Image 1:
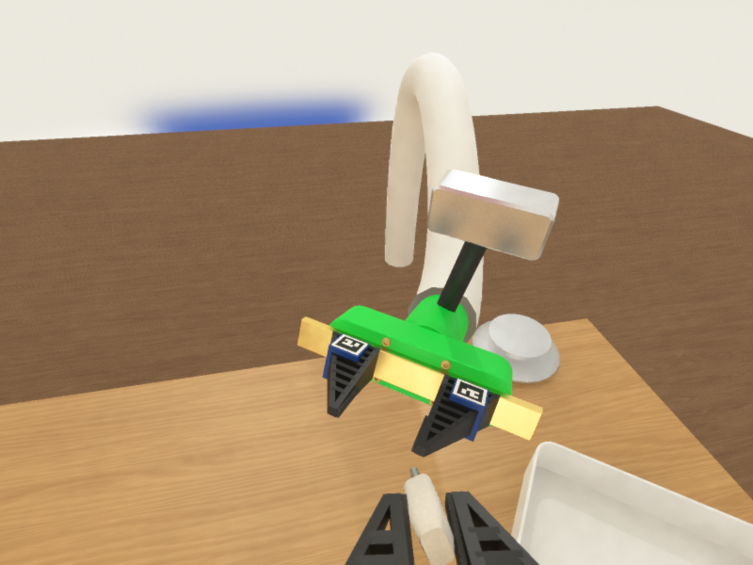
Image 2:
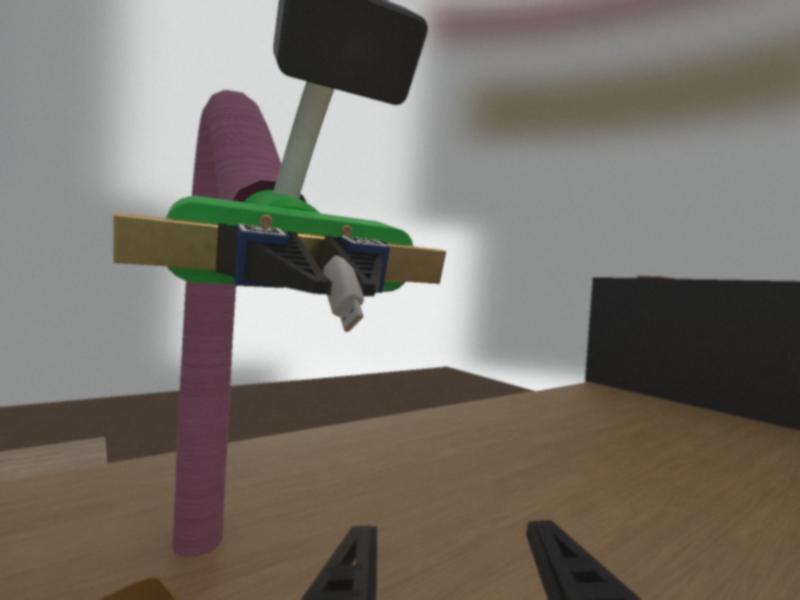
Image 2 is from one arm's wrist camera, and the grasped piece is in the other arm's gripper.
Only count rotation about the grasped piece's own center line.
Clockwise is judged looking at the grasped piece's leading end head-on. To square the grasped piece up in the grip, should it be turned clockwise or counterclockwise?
Counterclockwise

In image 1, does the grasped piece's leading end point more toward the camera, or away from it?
Away
